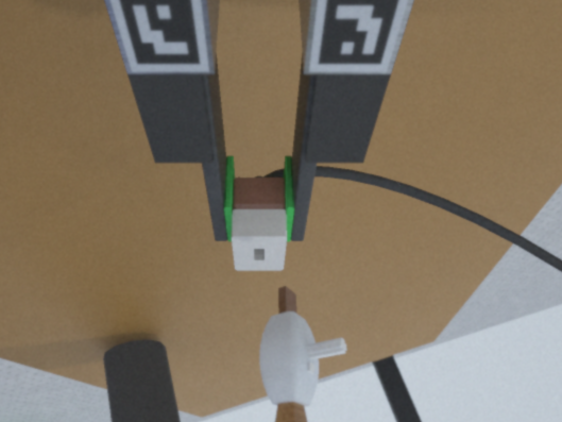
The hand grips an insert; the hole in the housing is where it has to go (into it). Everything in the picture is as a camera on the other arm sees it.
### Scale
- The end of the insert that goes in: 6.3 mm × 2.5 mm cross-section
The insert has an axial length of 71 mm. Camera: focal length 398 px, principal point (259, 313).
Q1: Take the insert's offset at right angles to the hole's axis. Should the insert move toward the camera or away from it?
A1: away

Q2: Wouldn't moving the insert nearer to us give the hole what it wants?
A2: No

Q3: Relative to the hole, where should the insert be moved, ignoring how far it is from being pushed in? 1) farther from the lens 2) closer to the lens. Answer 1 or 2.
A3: 1

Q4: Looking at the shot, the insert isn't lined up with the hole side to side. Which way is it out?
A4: Right

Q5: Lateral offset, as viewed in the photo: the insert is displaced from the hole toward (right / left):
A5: Right

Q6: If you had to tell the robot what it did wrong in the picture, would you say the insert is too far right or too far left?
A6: I'd say it's too far right.

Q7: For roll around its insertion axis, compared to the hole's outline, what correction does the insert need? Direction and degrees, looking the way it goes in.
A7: Clockwise 34°
